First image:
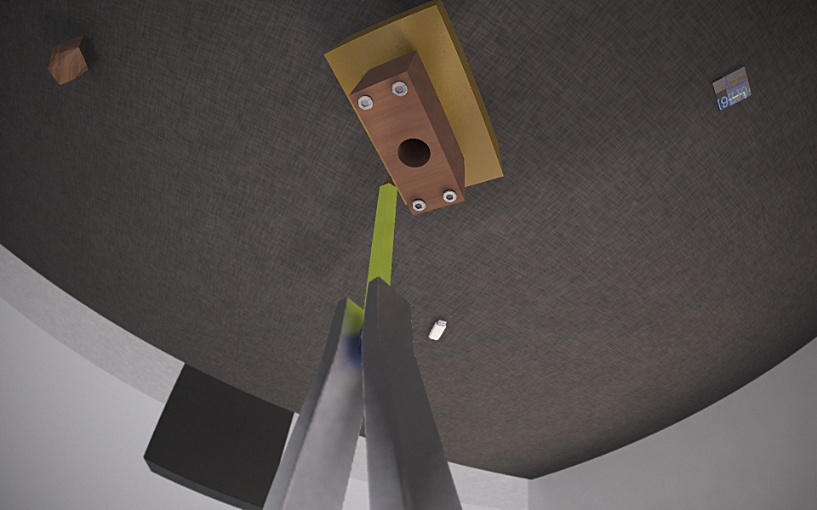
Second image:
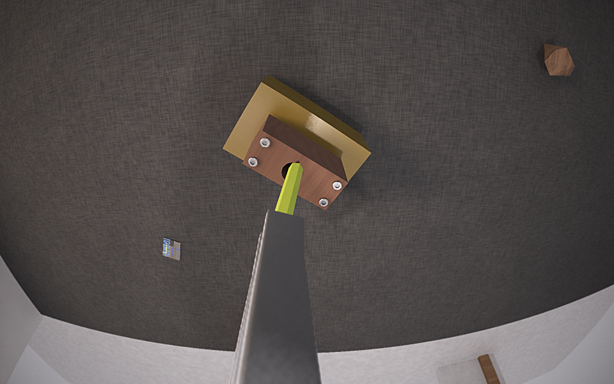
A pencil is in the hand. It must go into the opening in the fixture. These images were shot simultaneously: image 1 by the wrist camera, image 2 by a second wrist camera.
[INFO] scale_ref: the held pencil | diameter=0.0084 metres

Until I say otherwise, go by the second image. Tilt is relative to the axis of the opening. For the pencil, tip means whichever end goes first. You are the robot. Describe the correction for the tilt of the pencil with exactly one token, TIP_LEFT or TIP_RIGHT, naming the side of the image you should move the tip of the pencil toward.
TIP_LEFT

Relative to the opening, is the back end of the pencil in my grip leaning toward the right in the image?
No

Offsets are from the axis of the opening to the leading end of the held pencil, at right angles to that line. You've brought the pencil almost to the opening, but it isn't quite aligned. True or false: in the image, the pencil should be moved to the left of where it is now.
True

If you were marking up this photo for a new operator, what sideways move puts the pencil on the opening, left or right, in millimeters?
Left, 3.2 mm

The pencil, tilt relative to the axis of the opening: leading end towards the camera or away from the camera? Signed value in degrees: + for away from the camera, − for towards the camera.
-1

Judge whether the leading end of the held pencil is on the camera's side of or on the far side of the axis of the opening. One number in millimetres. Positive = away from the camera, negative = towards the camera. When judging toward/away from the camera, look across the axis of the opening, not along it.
-12.2

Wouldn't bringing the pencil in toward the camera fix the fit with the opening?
No
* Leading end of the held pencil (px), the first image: x=389, y=176
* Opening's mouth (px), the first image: x=413, y=153
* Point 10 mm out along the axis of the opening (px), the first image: x=411, y=164
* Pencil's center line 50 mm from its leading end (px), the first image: x=381, y=258
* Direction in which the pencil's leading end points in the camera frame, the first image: [0.02, -0.71, 0.70]
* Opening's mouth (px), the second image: x=292, y=172
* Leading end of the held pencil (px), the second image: x=298, y=161
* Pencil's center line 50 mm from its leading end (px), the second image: x=286, y=204
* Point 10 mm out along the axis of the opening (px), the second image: x=292, y=179
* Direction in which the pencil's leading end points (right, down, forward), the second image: [0.09, -0.50, 0.86]
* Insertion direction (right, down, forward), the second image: [-0.02, -0.50, 0.87]
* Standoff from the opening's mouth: 8.1 mm
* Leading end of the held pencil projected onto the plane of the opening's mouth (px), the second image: x=298, y=155
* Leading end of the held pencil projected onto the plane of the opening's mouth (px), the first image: x=392, y=167

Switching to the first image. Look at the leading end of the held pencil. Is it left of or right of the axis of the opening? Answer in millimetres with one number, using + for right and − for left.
-7.6

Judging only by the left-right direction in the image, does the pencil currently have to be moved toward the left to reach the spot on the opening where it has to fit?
No
